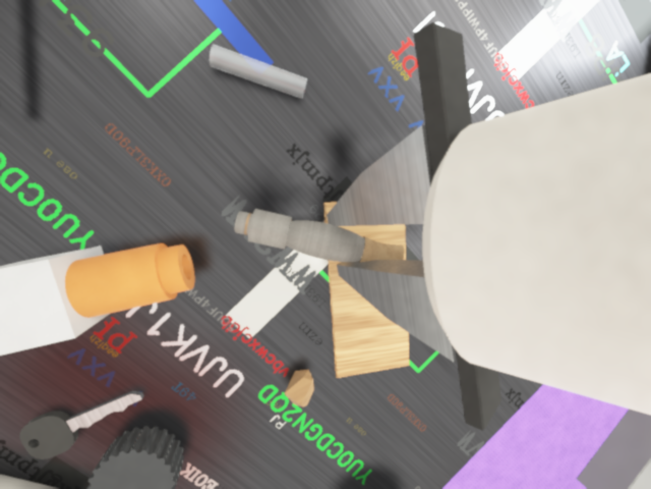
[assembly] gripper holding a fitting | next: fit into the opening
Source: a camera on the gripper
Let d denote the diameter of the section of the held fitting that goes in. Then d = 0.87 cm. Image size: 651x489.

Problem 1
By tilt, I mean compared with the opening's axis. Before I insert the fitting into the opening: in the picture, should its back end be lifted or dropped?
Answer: Lifted
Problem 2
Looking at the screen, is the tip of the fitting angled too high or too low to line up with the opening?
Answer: Too high
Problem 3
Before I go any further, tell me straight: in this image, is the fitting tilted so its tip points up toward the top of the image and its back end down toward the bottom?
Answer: Yes
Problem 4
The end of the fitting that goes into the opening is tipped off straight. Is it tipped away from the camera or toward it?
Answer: away
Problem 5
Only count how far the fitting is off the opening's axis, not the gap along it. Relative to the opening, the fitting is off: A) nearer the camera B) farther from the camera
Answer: B
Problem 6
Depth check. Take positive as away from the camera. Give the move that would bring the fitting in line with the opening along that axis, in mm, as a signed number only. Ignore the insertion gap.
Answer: -3.2
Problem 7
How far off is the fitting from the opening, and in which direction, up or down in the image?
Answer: 13.2 mm up
